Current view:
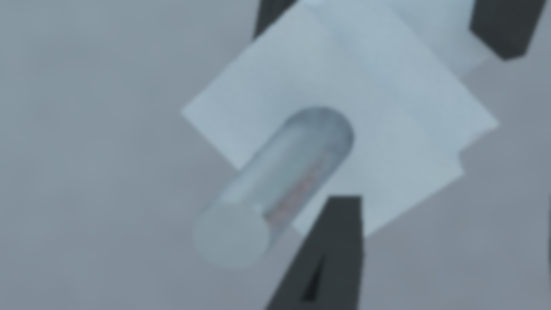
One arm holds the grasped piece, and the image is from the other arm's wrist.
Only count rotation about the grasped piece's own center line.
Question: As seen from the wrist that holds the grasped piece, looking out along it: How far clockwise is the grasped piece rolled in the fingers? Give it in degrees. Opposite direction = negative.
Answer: 18.3
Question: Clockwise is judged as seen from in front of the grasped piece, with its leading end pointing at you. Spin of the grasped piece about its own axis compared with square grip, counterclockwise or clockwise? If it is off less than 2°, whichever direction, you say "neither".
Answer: Counterclockwise
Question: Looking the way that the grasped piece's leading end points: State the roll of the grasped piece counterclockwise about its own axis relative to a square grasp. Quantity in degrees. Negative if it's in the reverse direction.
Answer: -18.3
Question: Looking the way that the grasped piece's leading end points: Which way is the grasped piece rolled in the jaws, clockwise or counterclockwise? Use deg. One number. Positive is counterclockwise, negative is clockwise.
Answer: -18.3
